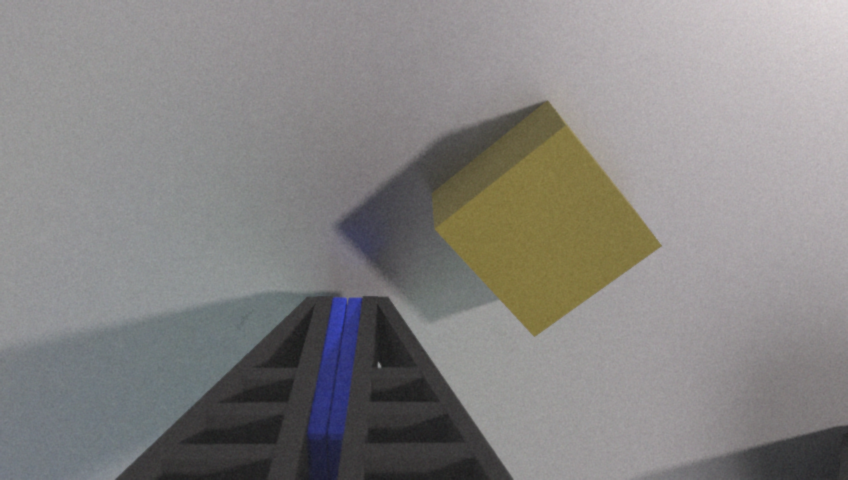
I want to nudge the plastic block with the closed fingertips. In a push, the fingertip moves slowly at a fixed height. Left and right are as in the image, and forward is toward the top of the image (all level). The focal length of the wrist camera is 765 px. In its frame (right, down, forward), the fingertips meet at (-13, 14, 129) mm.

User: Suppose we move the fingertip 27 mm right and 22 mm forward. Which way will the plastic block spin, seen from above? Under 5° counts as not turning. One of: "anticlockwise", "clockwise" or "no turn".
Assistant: clockwise

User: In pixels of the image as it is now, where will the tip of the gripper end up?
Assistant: (517, 203)

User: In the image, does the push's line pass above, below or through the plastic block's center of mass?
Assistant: Above it
